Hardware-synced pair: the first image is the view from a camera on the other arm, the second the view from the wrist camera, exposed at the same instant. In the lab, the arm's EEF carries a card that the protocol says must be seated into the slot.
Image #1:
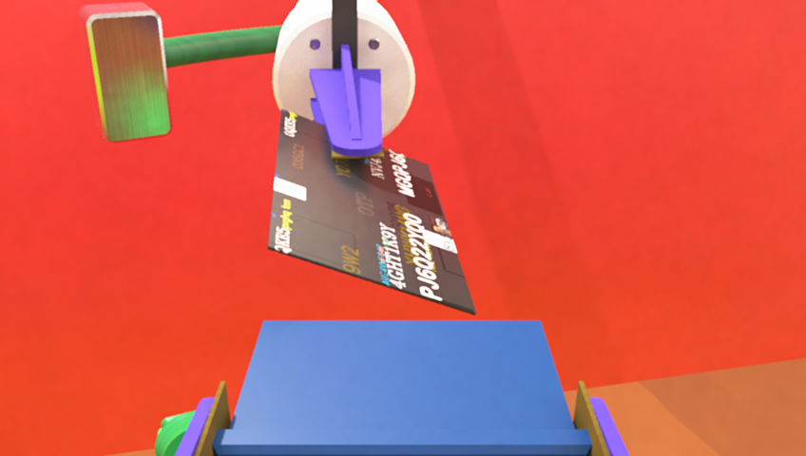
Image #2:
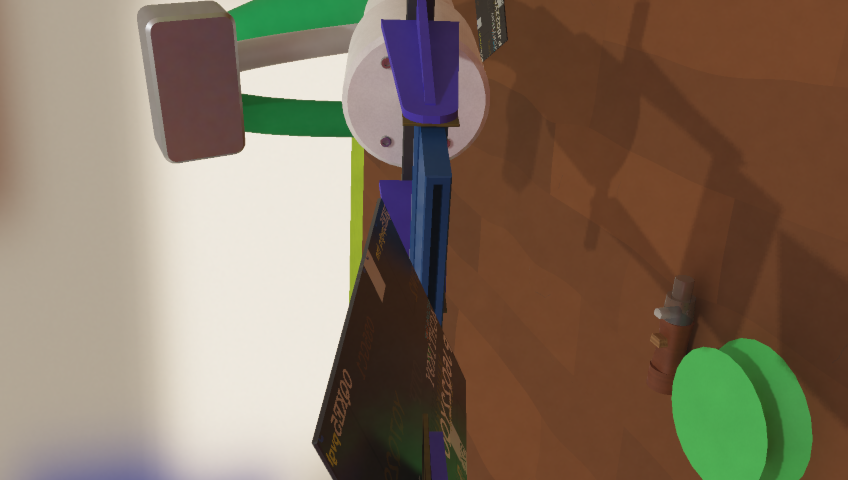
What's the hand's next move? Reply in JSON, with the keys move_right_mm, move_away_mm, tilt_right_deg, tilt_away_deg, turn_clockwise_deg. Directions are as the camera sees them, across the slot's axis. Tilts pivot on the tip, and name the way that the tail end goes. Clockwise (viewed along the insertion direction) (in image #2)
{"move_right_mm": 2.6, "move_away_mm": 6.3, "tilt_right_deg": 4, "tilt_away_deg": 7, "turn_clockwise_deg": 25}

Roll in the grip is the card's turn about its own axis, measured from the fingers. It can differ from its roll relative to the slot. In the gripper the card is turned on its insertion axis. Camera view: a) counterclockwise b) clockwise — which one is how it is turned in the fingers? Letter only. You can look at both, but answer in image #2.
a

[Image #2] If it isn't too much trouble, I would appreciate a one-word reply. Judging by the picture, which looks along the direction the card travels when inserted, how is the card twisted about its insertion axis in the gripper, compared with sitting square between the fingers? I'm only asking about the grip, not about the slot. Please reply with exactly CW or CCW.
CCW

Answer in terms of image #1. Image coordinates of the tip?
[376, 282]

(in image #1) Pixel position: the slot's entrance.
[402, 332]

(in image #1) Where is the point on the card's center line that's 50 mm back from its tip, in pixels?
[363, 186]

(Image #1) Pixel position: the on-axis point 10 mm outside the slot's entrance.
[402, 308]

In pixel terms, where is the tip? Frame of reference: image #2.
[424, 293]

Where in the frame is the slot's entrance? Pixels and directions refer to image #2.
[433, 277]

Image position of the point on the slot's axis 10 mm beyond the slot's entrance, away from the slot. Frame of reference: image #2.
[435, 299]

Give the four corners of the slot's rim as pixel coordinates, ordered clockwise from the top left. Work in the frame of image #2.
[433, 184], [443, 184], [432, 358], [424, 358]

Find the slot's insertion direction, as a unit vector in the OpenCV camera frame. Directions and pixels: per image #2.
[-0.04, -0.51, 0.86]

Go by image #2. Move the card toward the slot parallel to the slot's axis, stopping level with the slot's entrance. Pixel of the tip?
[421, 258]

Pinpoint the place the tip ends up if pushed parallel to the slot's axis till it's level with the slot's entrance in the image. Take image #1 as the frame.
[374, 320]
